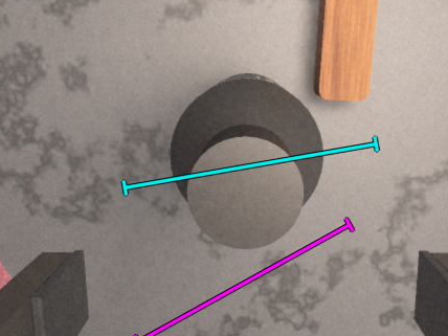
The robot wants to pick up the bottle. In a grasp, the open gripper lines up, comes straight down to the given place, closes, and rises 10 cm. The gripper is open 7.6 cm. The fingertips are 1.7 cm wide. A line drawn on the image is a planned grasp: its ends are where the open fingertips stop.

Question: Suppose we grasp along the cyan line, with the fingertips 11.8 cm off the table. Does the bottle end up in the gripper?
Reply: Yes.
